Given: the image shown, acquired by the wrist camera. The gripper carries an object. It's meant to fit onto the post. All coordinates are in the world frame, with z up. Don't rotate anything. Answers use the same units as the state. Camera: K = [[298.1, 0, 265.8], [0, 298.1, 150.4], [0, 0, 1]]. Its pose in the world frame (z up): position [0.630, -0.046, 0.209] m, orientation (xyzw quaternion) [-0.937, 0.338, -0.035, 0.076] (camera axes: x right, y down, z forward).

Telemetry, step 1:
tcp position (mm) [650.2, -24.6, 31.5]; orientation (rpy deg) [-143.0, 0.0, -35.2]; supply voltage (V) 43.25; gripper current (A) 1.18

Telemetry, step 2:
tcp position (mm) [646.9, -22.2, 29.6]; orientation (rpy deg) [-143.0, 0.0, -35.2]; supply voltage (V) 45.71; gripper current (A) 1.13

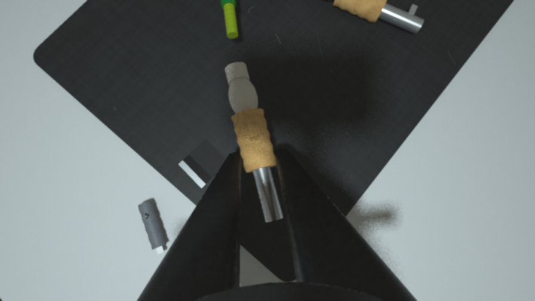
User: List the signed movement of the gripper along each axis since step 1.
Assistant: [-3.3, 2.4, -1.9]
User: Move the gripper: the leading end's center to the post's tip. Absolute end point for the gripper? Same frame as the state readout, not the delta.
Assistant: [661.7, 0.4, 20.1]
